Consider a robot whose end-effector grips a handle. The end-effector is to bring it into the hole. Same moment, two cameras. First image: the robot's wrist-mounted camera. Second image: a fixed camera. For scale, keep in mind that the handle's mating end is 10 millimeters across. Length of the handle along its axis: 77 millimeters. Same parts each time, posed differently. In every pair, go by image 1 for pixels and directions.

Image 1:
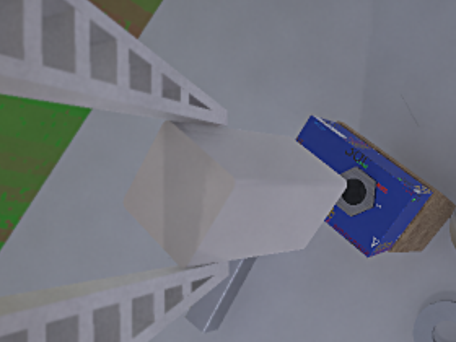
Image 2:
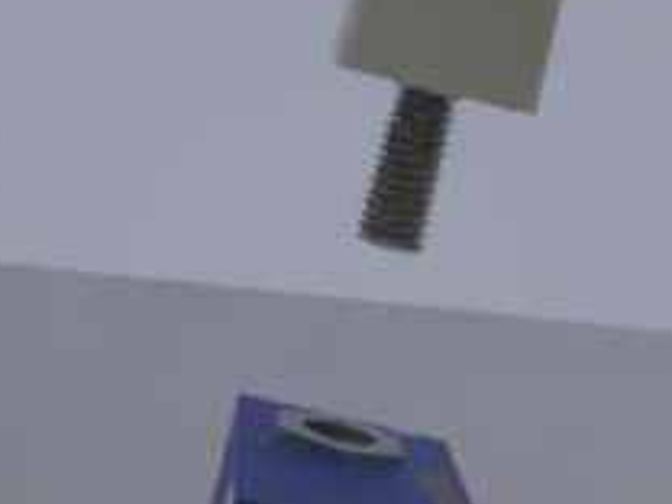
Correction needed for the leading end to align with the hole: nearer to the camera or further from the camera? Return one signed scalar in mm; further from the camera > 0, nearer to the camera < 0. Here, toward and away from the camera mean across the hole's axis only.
0.0

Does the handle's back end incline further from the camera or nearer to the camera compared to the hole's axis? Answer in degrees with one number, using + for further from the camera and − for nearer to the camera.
0

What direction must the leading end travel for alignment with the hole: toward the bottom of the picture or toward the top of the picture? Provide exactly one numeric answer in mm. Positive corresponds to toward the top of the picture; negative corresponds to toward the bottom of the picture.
0.0
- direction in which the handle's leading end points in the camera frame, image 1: [0.49, -0.01, 0.87]

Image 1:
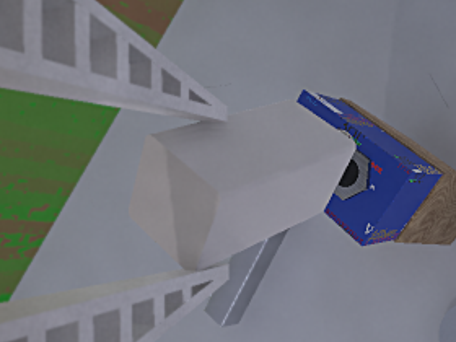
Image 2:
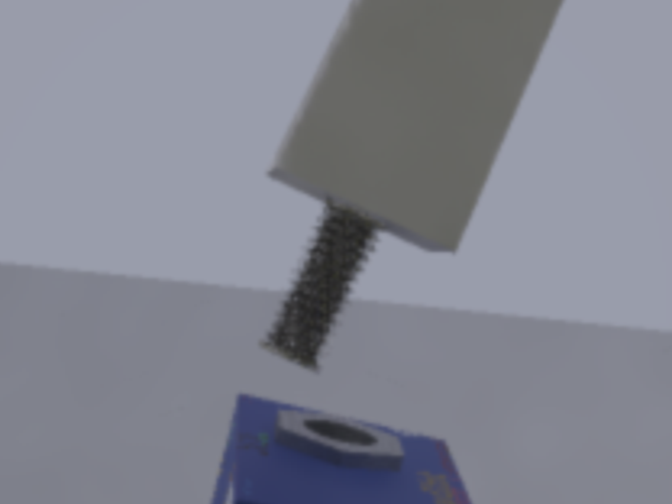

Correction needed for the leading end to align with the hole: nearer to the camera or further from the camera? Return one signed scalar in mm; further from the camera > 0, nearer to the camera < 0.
2.5

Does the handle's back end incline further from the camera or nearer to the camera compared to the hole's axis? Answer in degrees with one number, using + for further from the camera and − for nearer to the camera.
-2

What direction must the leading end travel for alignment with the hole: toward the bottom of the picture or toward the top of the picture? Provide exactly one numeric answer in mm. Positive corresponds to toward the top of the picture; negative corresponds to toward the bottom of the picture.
-9.9
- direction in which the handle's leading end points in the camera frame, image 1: [0.58, -0.26, 0.77]

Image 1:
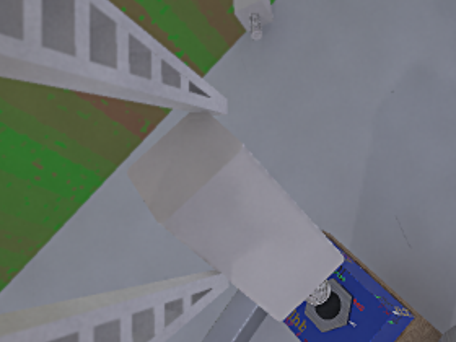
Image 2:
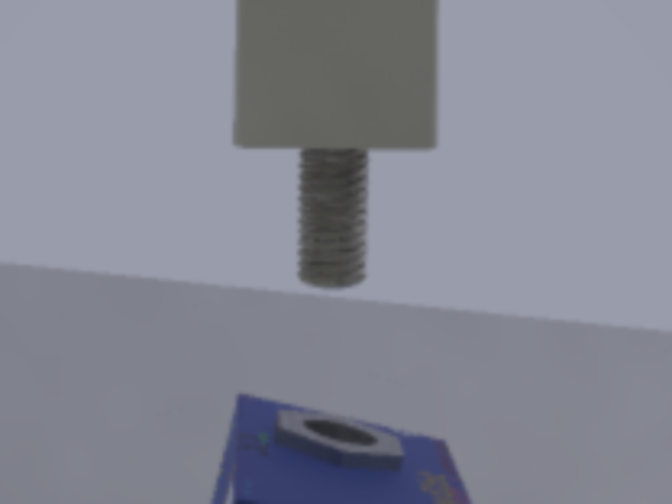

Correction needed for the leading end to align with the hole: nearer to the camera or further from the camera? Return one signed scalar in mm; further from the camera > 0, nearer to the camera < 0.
5.2

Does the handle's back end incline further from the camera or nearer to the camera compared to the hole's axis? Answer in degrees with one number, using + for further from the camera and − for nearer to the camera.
2

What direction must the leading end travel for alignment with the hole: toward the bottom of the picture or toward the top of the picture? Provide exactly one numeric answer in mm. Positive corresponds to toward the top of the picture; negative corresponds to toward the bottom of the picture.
-4.1
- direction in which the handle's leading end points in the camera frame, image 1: [0.44, 0.53, 0.73]

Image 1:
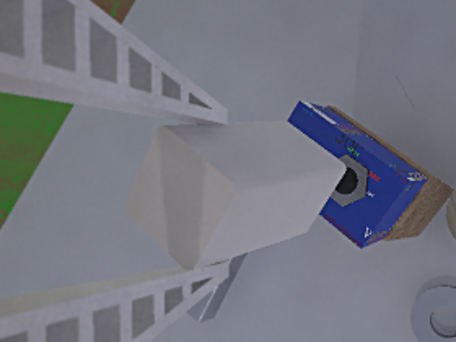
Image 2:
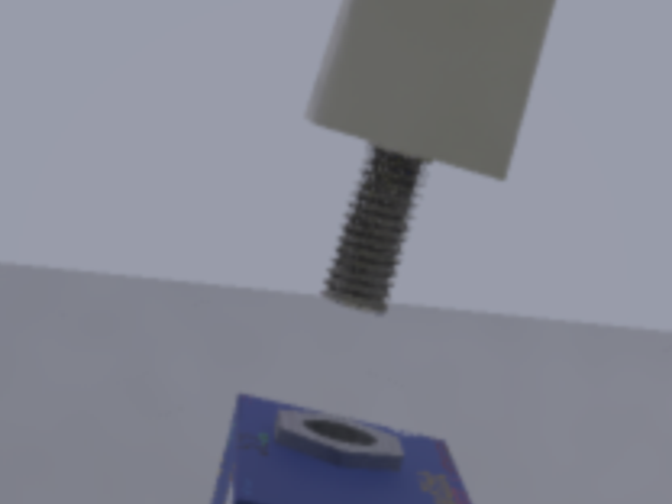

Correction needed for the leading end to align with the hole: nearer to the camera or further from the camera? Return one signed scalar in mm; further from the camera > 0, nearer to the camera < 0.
-0.1

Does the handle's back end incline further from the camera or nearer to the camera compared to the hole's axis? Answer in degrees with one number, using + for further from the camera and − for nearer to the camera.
0

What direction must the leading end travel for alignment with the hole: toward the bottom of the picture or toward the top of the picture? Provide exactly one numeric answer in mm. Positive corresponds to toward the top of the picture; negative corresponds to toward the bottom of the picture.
-3.9
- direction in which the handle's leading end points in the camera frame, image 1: [0.49, -0.12, 0.87]
